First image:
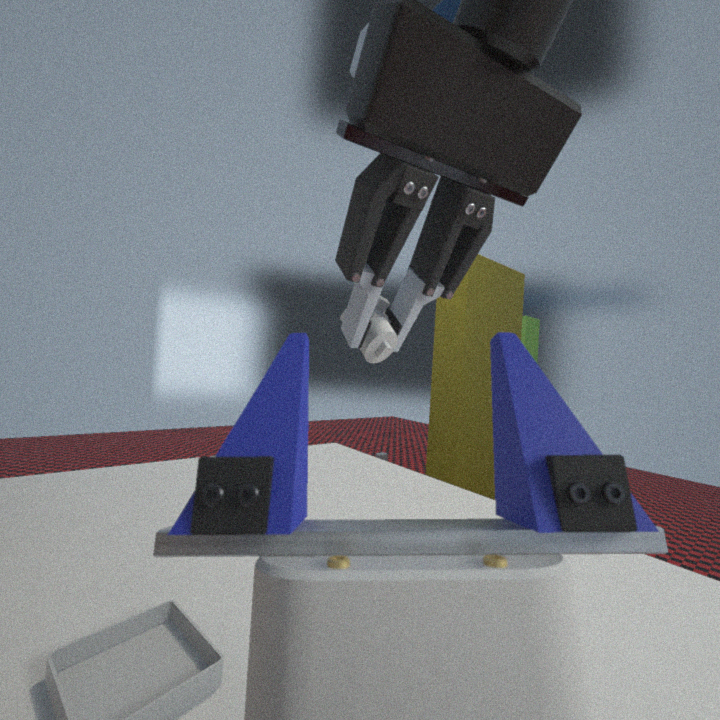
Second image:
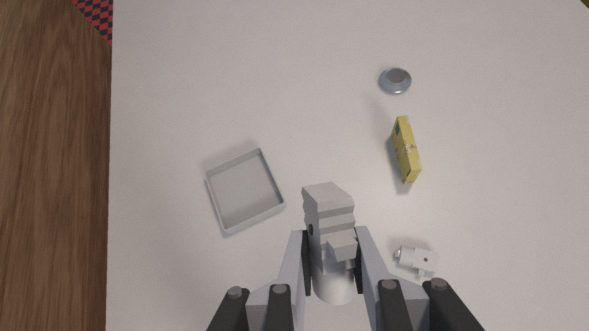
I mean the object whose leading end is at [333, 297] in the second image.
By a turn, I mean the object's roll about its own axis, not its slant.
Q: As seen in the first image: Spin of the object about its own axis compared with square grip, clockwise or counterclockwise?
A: Clockwise

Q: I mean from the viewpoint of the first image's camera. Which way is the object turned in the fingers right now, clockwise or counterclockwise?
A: Clockwise

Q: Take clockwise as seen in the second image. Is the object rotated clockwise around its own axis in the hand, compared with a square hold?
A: No

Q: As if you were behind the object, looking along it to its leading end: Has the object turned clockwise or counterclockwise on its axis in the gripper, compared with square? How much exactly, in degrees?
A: 17.7° counterclockwise

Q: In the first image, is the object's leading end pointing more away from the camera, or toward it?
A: Toward
